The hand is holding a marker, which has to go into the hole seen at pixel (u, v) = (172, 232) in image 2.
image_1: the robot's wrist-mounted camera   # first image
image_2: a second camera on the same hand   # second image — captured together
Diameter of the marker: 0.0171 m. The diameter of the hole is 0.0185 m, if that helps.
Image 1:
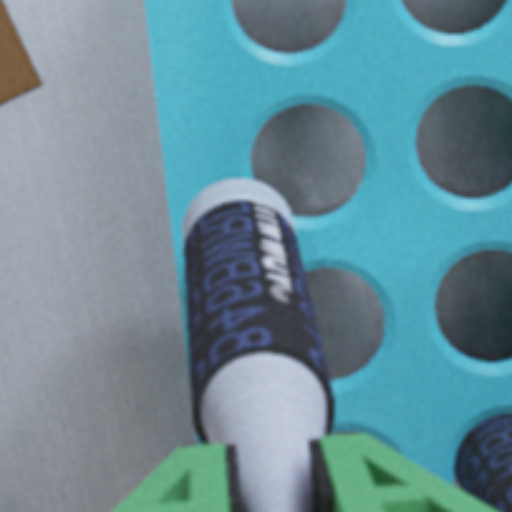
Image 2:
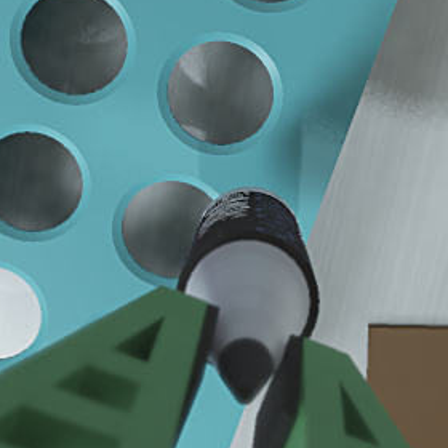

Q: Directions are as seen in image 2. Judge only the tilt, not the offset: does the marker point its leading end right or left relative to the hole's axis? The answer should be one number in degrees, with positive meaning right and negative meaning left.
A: 0

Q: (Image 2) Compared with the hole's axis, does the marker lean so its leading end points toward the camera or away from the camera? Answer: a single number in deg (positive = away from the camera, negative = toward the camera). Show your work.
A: If it were straight, the marker would be seen about 20° from end-on
It's seen about 8° from end-on
Its rear end leans 20 - 8 = 12° toward the camera, so its leading end points away from the camera
=> +12

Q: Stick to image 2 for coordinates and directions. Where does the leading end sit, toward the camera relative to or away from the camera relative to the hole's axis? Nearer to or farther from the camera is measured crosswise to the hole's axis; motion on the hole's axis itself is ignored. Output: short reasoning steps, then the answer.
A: Leading end at [249, 236], hole at [172, 232]
Gap along the axis ≈ 9.8 mm
Pushed straight in, it lands at [252, 217]
Its miss has a component of 37.4 px toward the camera
Scale that way ≈ 5.38 px/mm
Offset = 37.4 / 5.38 = 7.0 mm
=> Toward
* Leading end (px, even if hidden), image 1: [237, 228]
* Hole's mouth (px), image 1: [308, 162]
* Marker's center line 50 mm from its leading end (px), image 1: [261, 395]
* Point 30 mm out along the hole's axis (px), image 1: [325, 195]
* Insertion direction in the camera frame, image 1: [0.03, -0.02, 1.00]
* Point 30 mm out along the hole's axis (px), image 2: [144, 298]
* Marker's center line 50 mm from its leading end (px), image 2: [247, 296]
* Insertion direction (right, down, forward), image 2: [0.01, -0.22, 0.97]
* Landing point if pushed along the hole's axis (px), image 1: [235, 216]
